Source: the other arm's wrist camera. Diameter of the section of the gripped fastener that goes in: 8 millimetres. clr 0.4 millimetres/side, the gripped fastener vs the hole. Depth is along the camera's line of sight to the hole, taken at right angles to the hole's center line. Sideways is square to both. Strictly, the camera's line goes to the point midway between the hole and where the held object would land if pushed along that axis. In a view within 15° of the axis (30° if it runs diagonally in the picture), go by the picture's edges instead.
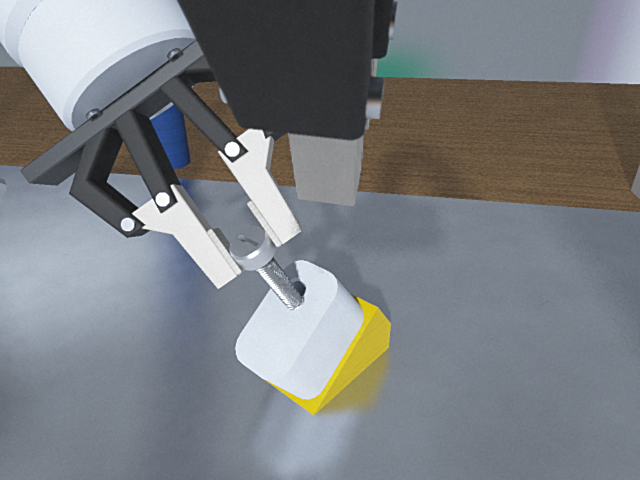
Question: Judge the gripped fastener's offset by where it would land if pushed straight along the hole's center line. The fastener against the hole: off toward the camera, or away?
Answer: toward the camera

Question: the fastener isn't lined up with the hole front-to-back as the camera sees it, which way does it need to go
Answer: back, away from the camera

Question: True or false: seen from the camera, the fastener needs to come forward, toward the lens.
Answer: False

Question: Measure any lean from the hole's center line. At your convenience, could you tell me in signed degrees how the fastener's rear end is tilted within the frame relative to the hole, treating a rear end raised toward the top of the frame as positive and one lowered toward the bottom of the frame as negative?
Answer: +7°

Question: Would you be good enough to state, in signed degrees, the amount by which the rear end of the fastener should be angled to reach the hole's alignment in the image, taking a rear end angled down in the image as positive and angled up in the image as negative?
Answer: +7°

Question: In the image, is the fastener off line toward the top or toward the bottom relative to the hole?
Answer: Toward the bottom

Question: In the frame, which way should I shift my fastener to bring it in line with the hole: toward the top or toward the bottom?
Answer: top
